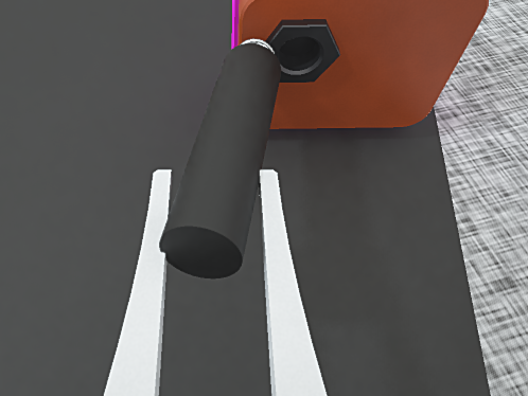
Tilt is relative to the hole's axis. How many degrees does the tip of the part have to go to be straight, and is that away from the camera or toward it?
13°, toward the camera
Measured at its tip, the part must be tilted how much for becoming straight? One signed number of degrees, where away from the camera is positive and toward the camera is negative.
-13°
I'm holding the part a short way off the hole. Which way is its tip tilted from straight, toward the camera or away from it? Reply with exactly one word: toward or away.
away
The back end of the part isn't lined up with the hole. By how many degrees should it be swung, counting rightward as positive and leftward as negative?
+9°
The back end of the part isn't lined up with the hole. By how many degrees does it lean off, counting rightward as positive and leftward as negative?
-9°
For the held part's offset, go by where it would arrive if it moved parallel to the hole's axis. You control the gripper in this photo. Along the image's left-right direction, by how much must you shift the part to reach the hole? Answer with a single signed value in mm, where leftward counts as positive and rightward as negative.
-16.8 mm
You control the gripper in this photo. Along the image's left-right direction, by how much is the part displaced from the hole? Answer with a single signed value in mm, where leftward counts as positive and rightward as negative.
+16.8 mm
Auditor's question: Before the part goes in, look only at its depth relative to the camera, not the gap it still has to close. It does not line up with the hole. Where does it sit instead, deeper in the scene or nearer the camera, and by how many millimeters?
Nearer the camera, 5.0 mm
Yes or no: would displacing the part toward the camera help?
No
